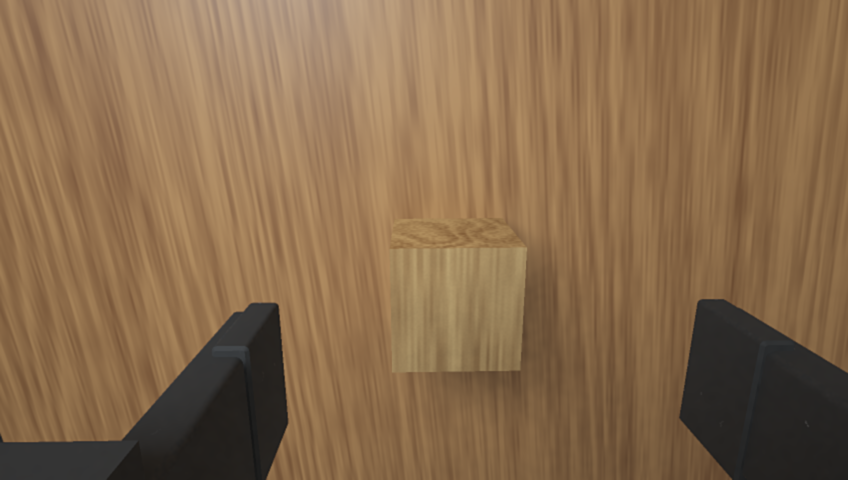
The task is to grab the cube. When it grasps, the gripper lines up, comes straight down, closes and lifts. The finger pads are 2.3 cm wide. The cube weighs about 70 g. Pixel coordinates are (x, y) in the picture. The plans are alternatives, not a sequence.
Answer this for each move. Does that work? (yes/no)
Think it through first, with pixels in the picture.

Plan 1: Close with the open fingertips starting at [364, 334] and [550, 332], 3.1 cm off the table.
Way in: clear.
The fingers overlap it by 1.8 cm from their tips.
Width at the pads: 4.9 cm
Once gripped, the pads press on it head-on.
Weight: about 70 g
Center of mass: [452, 288], 1.9 cm horizontally from the middle of where it's gripped
The pads can hold that.
Answer: yes

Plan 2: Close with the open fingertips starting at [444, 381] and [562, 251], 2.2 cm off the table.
Way in: clear.
The fingers overlap it by 2.7 cm from their tips.
They meet a corner or a slope.
That's too steep for friction to hold.
Answer: no

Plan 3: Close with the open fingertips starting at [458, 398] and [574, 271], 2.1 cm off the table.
Way in: clear.
The fingers overlap it by 2.8 cm from their tips.
They meet a corner or a slope.
That's too steep for friction to hold.
Answer: no

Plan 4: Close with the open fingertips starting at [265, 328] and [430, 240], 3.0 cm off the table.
Way in: a finger hits the cube at [444, 247].
Answer: no

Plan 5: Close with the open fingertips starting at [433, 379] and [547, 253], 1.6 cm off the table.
Way in: clear.
The fingers overlap it by 3.3 cm from their tips.
They meet a corner or a slope.
That's too steep for friction to hold.
Answer: no

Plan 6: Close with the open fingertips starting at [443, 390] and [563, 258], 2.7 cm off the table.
Way in: clear.
The fingers overlap it by 2.2 cm from their tips.
They meet a corner or a slope.
That's too steep for friction to hold.
Answer: no

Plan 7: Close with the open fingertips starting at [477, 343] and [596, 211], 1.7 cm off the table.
Way in: a finger hits the cube at [463, 364].
Answer: no
